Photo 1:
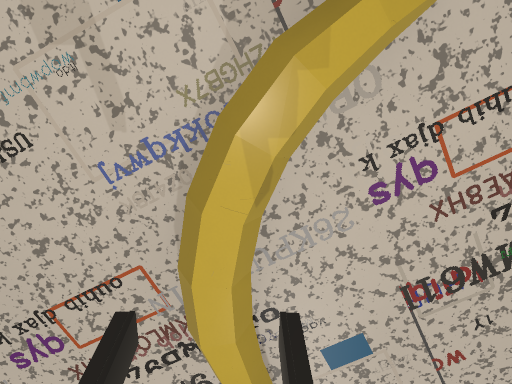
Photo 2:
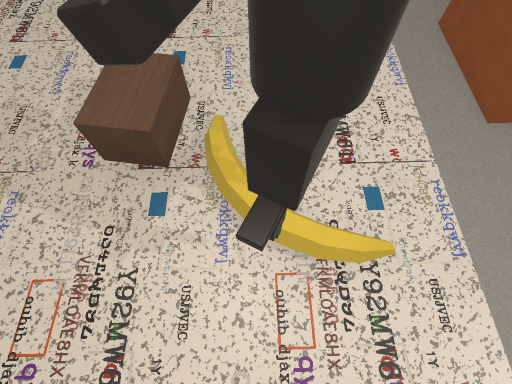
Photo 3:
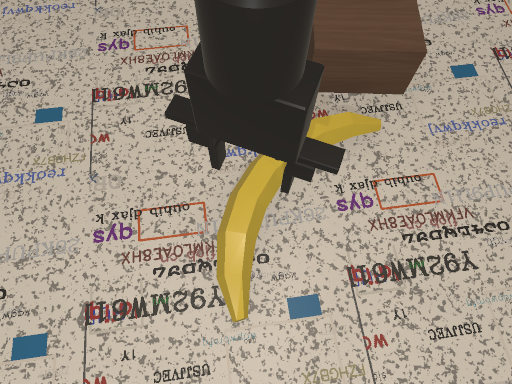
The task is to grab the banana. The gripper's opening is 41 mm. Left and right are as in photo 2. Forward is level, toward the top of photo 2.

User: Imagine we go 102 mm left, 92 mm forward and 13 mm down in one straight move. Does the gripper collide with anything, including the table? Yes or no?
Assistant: Yes
